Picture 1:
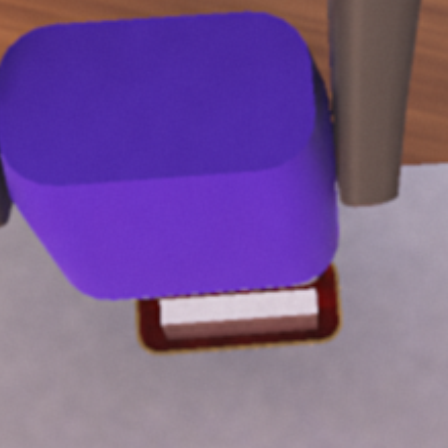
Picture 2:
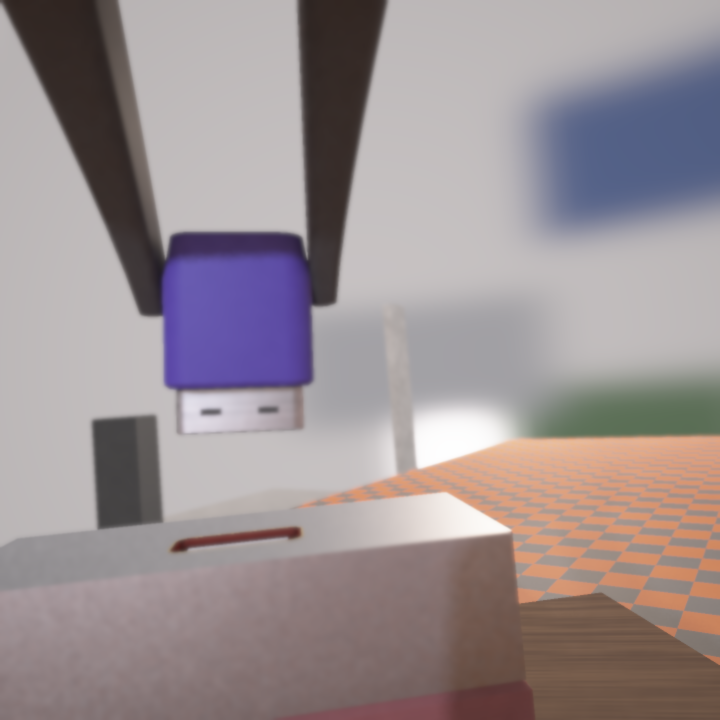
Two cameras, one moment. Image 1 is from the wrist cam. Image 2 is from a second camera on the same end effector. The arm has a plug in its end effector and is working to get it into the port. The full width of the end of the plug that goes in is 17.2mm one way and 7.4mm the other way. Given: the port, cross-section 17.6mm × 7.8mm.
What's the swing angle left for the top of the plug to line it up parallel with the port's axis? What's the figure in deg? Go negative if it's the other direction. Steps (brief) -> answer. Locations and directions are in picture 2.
Bottom at (242, 430)
20 mm back along its center line: (239, 290)
If it were straight, that would be at (232, 290)
The difference has a component of 6.8 px right
At about 7.15 px/mm, that's 6.8 / 7.15 = 1.0 mm
Its top leans asin(1.0 / 20) = 3° that way, so its bottom points left
So: +3

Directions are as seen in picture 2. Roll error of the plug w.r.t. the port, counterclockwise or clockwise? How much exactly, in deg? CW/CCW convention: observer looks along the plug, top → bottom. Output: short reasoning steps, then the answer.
Across its bottom, its midline runs from (179, 433) to (303, 428)
Matched to the port, that would run from (179, 433) to (303, 428)
So it's rolled about 0°
So: 0°

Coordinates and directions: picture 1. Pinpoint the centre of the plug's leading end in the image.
(209, 248)

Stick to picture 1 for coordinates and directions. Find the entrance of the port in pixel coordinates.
(239, 304)

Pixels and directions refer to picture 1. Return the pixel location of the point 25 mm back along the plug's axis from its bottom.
(161, 111)

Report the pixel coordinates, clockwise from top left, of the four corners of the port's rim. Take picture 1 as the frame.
(136, 269), (333, 256), (341, 338), (140, 353)

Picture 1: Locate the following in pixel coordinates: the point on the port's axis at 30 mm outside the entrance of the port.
(218, 174)

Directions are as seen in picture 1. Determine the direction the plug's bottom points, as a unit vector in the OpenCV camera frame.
[-0.06, 0.27, 0.96]

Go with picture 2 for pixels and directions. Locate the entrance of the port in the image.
(238, 539)

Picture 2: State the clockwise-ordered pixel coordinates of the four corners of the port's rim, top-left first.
(178, 539), (300, 525), (302, 538), (167, 554)

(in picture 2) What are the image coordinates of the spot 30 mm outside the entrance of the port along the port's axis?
(223, 325)

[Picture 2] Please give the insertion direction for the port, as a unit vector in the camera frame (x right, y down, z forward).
[0.08, 1.00, -0.05]

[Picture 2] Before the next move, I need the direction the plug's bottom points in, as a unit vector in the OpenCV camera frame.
[0.03, 1.00, -0.06]

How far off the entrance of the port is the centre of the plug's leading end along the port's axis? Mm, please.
14.9 mm

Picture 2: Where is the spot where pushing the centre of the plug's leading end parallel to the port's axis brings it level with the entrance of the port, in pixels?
(249, 537)

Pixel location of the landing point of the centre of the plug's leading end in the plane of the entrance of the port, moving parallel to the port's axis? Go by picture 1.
(220, 304)
